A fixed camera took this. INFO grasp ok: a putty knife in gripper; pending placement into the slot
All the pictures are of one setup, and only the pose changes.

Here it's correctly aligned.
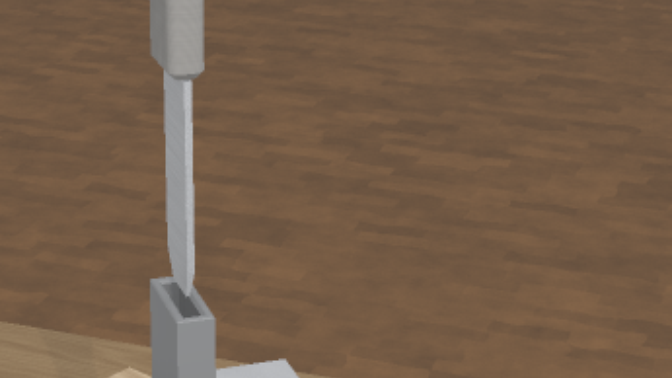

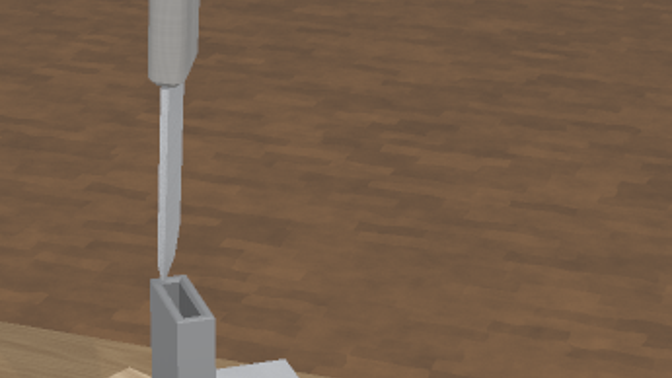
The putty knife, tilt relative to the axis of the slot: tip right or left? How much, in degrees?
Left, 2.2°
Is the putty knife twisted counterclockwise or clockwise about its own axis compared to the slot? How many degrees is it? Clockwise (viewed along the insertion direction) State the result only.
Clockwise, 26.8°
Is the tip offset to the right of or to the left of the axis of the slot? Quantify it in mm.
Left, 3.3 mm
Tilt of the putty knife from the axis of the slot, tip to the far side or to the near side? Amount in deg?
Far side, 10.2°
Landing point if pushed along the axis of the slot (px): (168, 278)

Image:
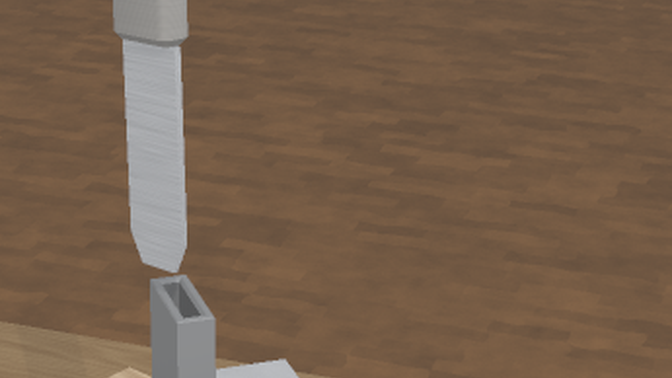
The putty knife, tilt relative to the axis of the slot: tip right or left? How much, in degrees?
Right, 0.9°
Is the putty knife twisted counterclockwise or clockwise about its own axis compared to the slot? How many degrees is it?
Counterclockwise, 26.7°
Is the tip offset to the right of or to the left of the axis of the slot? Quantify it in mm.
Left, 5.3 mm
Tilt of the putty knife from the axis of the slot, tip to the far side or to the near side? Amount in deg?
Near side, 5.4°
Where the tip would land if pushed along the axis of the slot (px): (160, 299)

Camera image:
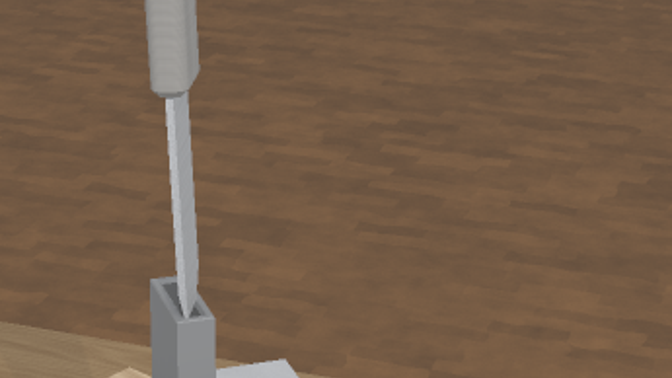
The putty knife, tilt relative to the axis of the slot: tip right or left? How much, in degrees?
Right, 2.5°
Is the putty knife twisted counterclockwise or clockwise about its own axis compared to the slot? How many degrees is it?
Clockwise, 24.8°
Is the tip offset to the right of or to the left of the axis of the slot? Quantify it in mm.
Right, 2.2 mm
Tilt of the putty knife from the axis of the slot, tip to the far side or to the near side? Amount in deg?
Near side, 1.9°
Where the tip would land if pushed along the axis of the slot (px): (190, 309)

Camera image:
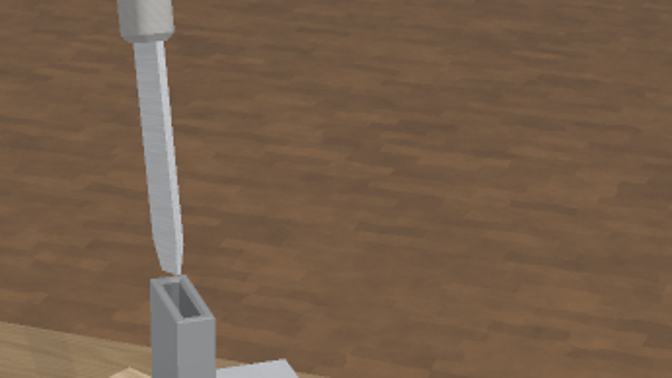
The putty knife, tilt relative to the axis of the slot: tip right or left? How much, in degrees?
Right, 4.5°
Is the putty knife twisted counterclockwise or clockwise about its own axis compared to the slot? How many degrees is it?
Counterclockwise, 4.0°
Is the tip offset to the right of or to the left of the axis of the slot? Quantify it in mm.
Left, 2.5 mm
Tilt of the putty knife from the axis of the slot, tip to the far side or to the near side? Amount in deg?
Near side, 16.3°
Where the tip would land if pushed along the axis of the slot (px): (171, 303)

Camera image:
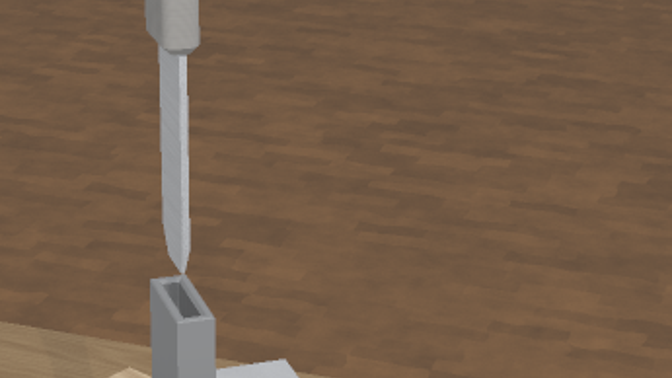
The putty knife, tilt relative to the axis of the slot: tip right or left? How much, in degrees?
Left, 0.1°
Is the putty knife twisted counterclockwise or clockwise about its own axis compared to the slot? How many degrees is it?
0.0°
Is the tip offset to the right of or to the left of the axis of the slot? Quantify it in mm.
Left, 1.1 mm
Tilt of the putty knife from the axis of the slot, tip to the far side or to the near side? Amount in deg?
Far side, 0.2°
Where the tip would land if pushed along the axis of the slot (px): (177, 297)

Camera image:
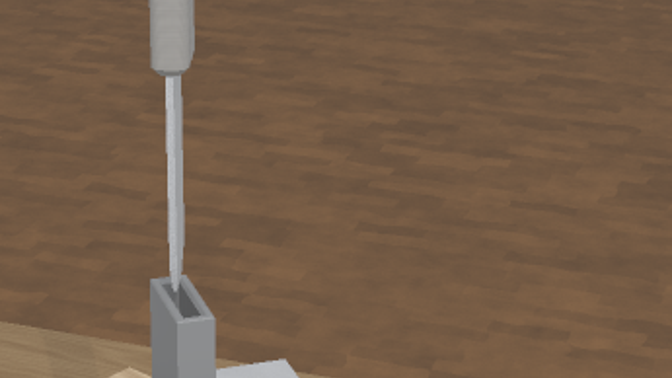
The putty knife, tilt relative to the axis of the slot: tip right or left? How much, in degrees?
0.0°
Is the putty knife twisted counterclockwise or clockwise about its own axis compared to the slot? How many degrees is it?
Clockwise, 20.6°
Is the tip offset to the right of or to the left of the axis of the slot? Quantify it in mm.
Left, 1.0 mm
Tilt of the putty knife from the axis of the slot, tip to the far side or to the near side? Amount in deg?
0.0°
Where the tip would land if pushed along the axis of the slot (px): (177, 291)

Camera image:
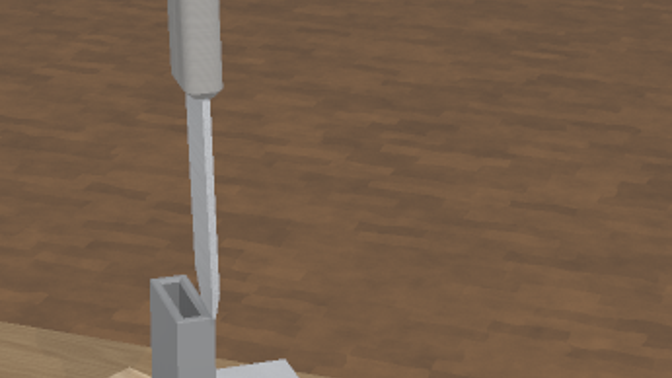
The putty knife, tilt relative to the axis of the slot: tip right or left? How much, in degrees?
Right, 2.1°
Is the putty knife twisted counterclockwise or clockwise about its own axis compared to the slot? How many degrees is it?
Clockwise, 3.1°
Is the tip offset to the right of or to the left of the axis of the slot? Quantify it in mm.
Right, 6.8 mm
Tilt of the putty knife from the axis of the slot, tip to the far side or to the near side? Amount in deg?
Near side, 0.4°
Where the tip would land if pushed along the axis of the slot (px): (208, 311)
